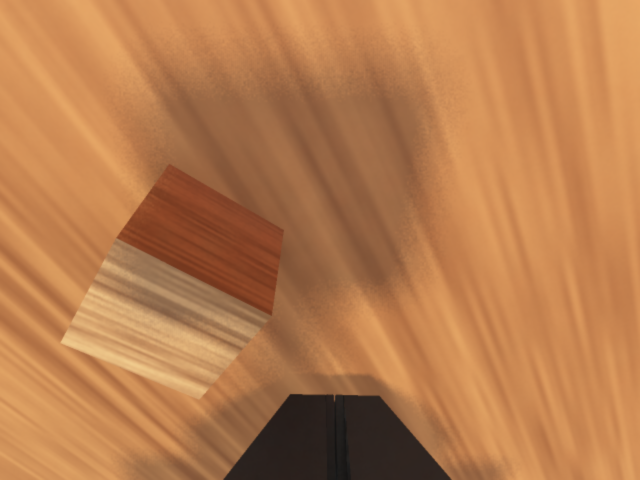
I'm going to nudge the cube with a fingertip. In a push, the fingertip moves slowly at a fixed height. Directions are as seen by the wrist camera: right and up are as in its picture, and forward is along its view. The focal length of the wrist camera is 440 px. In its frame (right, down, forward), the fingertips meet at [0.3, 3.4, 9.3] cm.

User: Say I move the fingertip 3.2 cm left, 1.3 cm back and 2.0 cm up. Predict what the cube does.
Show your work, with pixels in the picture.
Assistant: The push goes from [334, 402] to [160, 318].
In the picture, it goes mostly left.
The center of mass is at [184, 280]. Projected to the push's height, it's at [185, 276].
The push's line passes below the center of mass.
Pushing left, below the center of mass, turns it clockwise.
Answer: It slides, and turns clockwise by about 55° (seen from above).
